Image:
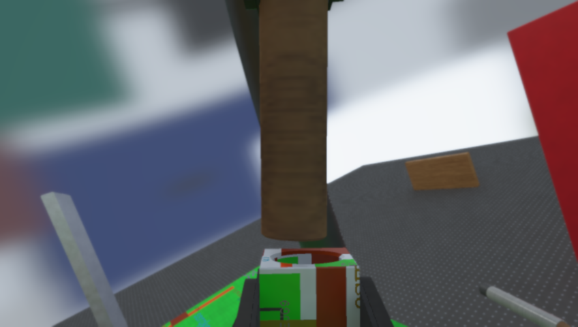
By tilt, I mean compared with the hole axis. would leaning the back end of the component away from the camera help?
yes
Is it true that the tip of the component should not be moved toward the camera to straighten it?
No
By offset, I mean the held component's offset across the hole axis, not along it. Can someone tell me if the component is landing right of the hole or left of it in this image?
It's landing left of it.
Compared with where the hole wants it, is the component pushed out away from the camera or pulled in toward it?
Pushed out
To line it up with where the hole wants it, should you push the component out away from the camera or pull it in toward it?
Pull in
